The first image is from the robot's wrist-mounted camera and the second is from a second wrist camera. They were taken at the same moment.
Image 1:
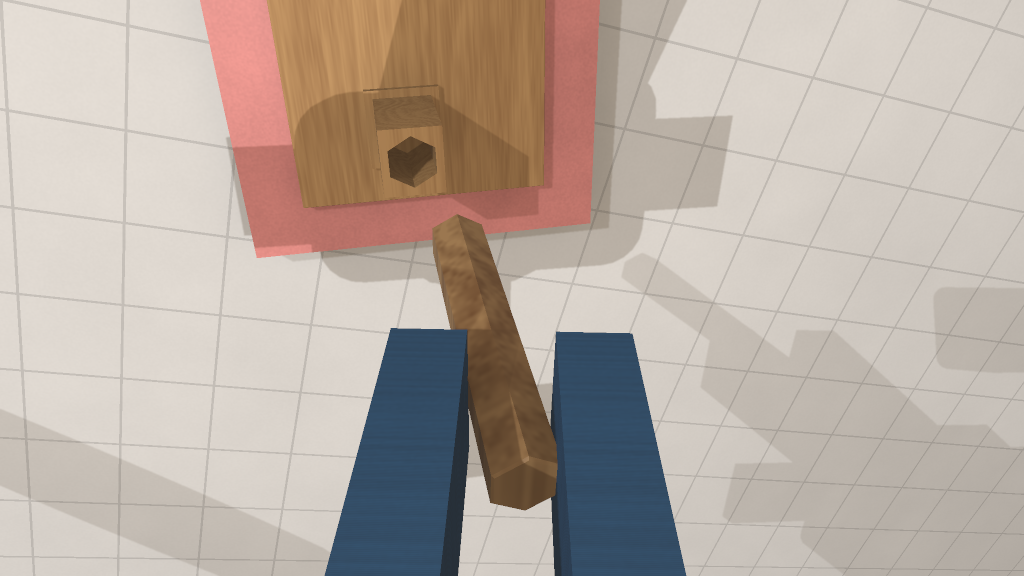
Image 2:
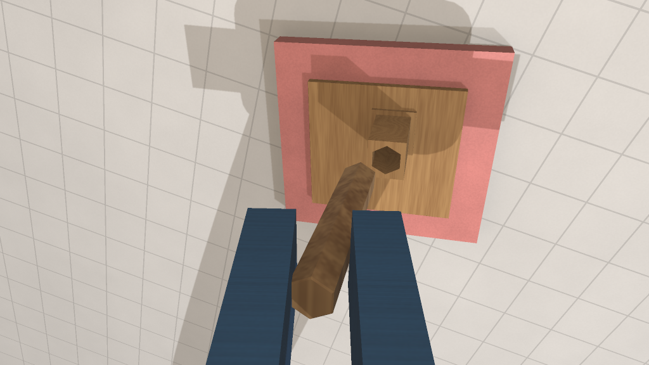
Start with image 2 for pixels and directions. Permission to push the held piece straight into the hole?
No. Tilt the held piece's back end 6.0 deg away from the camera, pivoting on its tip. Shift the held piece 7 mm right and 5 mm away from the camera. Then slide it straight in.
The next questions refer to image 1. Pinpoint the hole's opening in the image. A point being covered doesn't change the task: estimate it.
(412, 162)
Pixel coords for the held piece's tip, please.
(456, 237)
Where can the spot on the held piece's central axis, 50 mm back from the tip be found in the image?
(509, 424)
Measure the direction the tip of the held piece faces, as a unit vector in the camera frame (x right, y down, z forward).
[-0.21, -0.59, 0.78]
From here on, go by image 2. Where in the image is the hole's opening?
(386, 160)
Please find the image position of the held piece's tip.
(359, 177)
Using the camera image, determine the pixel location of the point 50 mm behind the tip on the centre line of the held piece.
(322, 268)
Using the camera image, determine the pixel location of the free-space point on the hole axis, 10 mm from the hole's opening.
(382, 173)
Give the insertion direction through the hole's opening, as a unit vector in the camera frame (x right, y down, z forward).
[0.22, -0.52, 0.83]
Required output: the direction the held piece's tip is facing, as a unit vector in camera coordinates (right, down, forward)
[0.23, -0.42, 0.88]
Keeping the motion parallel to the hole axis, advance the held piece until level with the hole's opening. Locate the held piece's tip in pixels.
(370, 142)
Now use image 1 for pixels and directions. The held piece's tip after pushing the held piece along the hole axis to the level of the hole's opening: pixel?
(441, 188)
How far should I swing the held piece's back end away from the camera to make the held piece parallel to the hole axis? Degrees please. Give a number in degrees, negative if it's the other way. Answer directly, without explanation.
-6.3
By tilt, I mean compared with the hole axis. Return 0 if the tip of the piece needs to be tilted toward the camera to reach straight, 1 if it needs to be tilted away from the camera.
1
